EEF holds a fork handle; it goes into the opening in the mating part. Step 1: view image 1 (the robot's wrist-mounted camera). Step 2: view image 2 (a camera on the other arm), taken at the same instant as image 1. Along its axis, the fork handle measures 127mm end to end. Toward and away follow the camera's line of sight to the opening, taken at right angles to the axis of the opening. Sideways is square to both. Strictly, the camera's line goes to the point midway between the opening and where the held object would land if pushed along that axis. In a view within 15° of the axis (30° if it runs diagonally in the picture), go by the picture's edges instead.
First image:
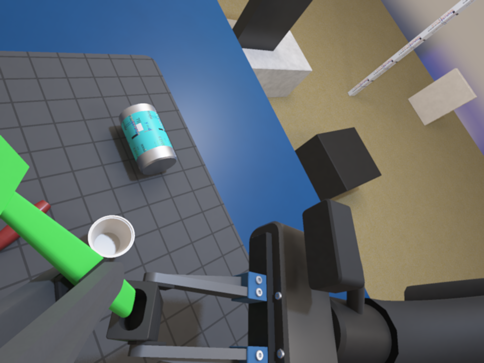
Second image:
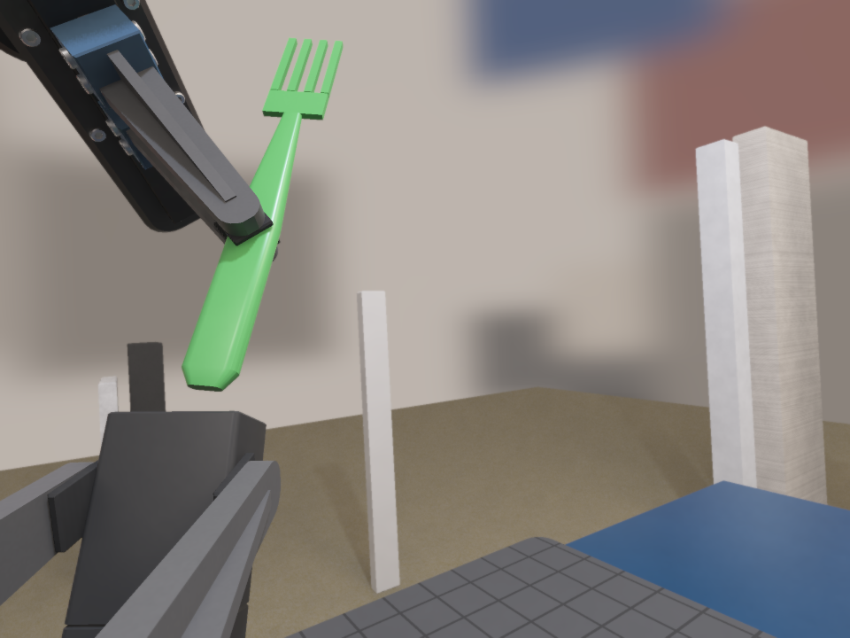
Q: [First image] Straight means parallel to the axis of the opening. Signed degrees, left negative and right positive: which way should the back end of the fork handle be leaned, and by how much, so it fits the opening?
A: +9°
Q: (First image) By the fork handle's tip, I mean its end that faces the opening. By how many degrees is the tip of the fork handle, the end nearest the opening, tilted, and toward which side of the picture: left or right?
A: 9° to the right
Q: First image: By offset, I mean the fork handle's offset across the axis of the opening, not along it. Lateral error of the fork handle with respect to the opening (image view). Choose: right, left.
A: Left
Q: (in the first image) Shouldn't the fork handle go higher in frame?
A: No
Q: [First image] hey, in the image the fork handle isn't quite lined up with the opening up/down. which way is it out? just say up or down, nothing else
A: up
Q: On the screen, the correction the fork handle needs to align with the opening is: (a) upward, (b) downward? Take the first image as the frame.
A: (b) downward
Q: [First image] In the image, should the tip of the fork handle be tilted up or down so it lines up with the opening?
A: up
